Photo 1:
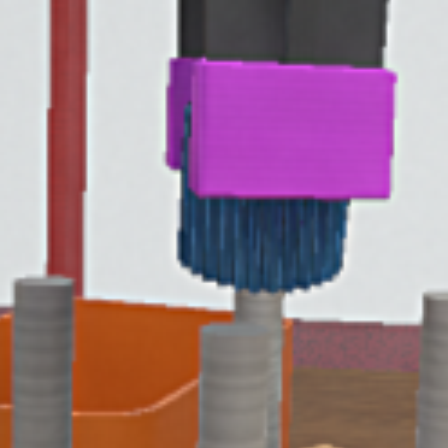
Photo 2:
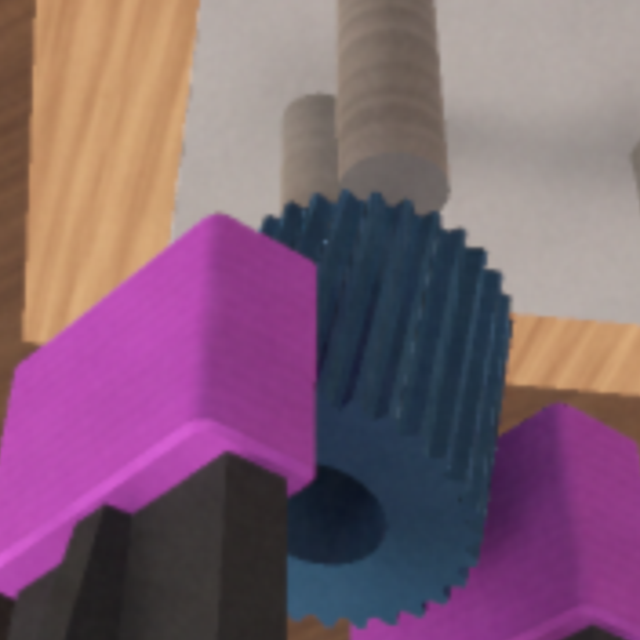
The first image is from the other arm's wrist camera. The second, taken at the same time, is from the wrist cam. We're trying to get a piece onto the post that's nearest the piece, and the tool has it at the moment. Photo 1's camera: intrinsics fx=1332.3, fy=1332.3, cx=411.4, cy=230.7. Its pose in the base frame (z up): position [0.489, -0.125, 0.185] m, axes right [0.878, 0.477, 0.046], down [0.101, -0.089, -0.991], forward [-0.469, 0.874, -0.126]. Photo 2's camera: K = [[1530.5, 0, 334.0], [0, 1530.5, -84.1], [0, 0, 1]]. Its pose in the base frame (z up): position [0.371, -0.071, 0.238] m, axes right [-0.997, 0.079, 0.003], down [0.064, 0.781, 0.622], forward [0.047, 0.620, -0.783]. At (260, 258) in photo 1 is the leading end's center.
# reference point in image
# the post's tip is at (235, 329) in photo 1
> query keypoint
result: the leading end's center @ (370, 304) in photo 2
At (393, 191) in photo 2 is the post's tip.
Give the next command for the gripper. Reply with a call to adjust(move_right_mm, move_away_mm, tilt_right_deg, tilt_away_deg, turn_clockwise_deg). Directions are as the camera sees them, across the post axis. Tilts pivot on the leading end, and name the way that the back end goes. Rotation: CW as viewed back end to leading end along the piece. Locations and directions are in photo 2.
adjust(2.4, -2.4, 11, 11, 0)
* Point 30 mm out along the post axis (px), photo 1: (241, 128)
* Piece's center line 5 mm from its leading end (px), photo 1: (262, 227)
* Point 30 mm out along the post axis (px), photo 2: (407, 493)
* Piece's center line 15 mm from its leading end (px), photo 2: (336, 435)
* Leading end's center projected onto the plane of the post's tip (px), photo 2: (368, 209)
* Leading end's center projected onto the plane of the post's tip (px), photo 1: (258, 329)
